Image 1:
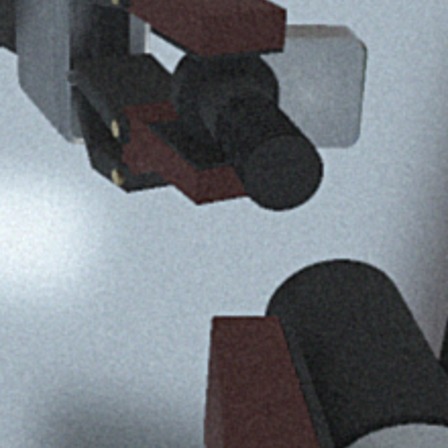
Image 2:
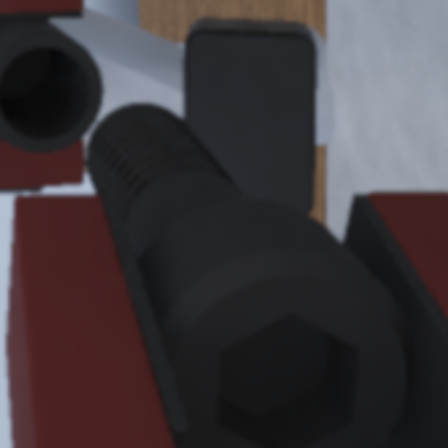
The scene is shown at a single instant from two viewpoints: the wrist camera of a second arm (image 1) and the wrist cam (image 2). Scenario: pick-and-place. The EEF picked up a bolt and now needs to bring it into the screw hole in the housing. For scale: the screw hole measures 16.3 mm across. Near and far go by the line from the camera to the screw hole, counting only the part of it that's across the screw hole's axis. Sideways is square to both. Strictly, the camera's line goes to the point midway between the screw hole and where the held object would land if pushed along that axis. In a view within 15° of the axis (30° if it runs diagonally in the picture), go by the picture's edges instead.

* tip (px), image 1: [285, 175]
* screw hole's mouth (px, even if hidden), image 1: [332, 314]
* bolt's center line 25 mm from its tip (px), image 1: [249, 127]
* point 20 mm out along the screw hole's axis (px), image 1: [302, 242]
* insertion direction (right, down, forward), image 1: [0.01, 0.40, -0.92]
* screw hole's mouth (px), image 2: [43, 93]
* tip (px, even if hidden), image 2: [139, 153]
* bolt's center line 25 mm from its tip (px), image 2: [189, 233]
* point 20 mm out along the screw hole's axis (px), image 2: [73, 124]
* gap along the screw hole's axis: 33.3 mm
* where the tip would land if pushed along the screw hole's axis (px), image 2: [78, 97]
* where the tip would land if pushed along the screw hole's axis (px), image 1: [331, 282]

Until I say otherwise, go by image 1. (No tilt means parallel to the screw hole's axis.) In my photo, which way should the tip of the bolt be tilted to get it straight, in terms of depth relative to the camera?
Away from the camera

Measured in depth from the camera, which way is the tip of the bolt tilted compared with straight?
Toward the camera

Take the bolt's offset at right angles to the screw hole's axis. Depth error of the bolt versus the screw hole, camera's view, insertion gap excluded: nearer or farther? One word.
nearer

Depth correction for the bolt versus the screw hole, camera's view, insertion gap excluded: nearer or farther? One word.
farther
